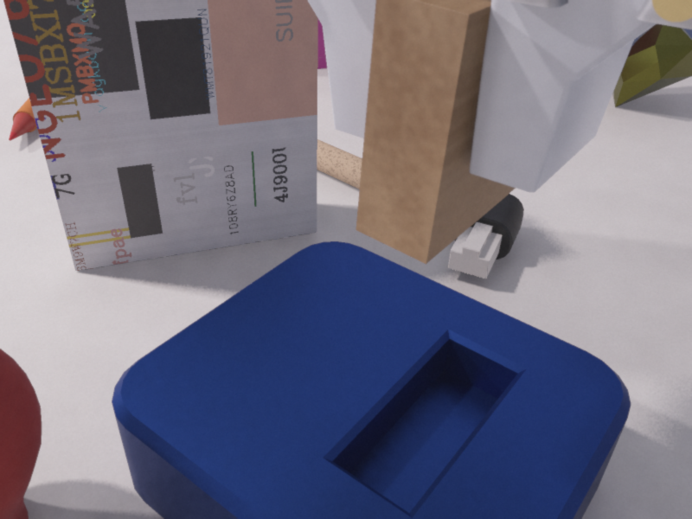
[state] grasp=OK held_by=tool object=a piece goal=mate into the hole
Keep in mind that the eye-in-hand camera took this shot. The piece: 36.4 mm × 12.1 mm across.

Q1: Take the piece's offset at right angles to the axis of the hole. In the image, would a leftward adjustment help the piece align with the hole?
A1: No

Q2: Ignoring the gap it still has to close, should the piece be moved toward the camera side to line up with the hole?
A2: Yes

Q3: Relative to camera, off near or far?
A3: Far

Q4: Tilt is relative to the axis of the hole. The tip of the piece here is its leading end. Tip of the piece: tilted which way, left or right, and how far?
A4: 2.0° to the left

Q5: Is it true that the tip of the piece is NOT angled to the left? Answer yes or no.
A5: no
